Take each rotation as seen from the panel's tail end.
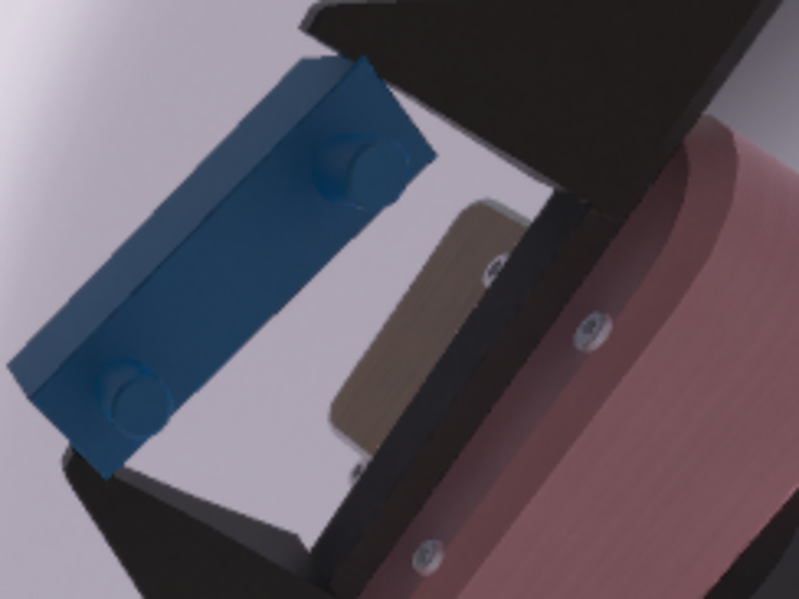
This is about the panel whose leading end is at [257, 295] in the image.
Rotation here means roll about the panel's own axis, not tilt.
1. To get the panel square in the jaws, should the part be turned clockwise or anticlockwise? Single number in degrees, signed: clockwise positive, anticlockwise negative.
19
